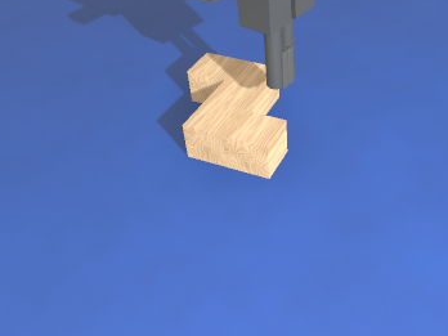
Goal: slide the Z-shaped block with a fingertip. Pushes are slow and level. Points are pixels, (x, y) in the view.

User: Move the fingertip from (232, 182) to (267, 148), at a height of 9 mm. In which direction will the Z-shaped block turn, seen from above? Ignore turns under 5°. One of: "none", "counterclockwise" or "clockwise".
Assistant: counterclockwise
